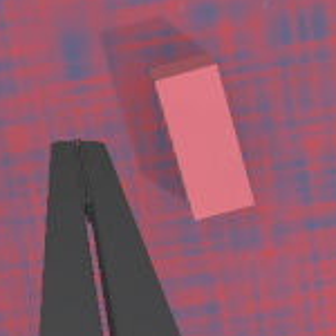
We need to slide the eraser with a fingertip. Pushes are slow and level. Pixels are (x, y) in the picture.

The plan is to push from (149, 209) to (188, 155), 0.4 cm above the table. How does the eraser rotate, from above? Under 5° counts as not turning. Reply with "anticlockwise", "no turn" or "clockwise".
anticlockwise
